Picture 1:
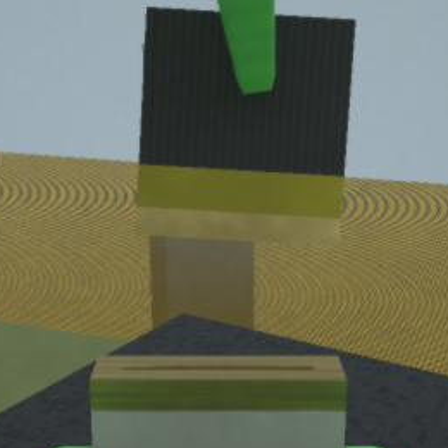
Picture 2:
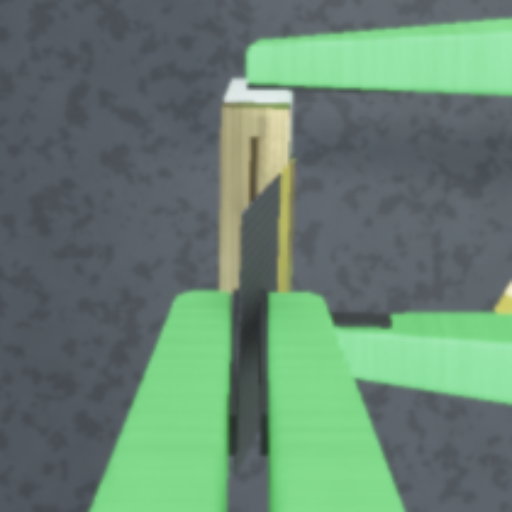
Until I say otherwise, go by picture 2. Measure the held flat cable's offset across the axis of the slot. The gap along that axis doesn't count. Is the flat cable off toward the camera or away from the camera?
toward the camera
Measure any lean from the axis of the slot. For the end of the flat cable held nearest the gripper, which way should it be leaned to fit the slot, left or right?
right
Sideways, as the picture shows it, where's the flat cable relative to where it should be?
Too far right
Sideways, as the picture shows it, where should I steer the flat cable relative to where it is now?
Further left
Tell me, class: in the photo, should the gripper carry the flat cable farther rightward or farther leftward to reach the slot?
It should carry it farther leftward.
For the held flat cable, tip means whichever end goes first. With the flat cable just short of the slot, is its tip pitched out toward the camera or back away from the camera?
Back away from the camera
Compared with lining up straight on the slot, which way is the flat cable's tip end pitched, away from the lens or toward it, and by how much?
Away from the lens, 3°
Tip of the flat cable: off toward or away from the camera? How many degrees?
Away, 3°
